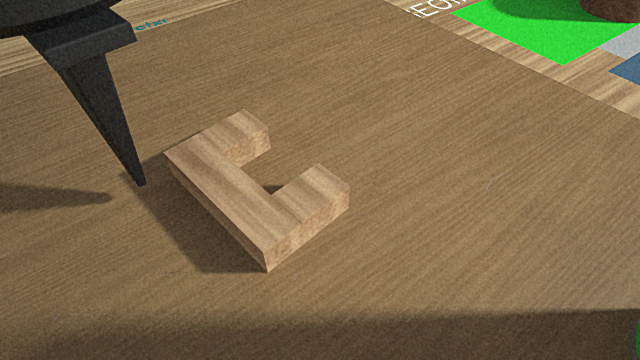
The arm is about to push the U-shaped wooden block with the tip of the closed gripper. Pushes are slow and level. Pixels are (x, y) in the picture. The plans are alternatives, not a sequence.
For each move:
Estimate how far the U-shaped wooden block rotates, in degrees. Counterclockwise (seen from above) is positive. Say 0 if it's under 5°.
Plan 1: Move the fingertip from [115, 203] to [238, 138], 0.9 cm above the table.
-36
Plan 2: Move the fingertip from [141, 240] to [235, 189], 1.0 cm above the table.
0
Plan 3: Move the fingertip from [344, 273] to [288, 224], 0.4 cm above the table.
0
